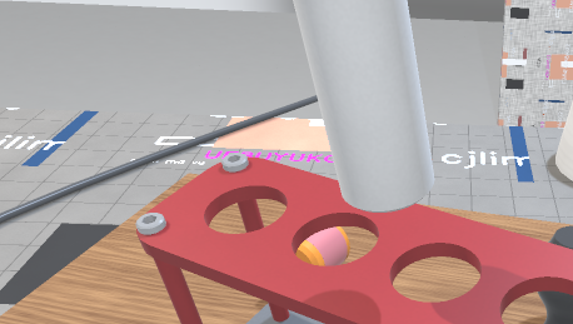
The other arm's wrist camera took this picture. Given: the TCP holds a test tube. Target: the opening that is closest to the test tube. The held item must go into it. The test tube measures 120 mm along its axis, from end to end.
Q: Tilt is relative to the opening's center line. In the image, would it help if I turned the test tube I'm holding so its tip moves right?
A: No

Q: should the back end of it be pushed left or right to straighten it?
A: right

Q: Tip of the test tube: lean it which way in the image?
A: Left

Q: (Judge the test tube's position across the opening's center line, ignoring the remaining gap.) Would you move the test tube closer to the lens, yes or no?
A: Yes

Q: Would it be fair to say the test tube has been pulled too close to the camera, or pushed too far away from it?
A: pushed

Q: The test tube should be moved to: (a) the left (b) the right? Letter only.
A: b

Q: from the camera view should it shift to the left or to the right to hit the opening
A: to the right
